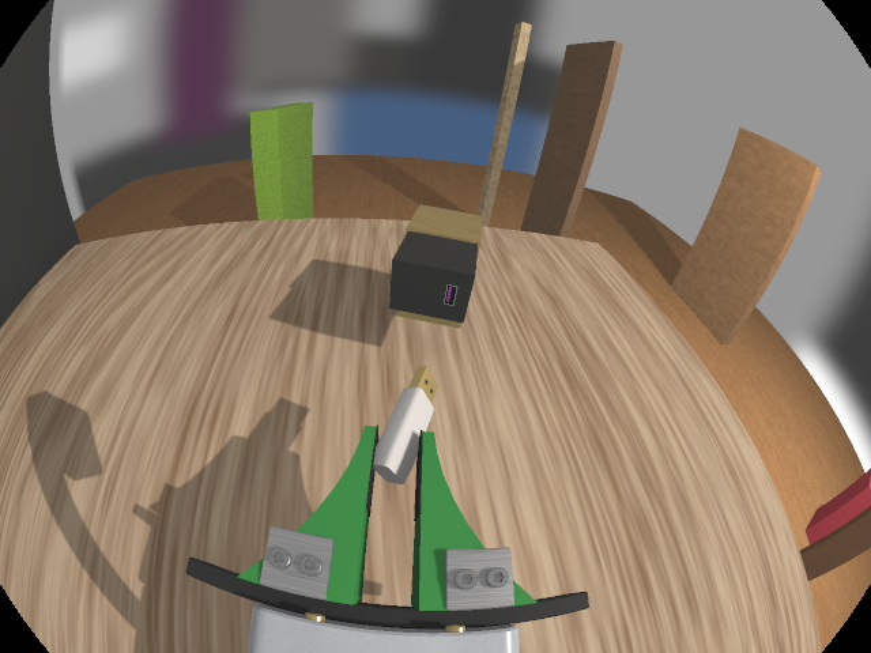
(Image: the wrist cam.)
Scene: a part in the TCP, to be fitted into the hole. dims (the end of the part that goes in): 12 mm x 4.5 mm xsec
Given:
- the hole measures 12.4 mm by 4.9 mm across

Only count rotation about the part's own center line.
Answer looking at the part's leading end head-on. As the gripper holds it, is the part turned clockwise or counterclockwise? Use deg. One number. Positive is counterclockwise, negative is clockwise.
-31
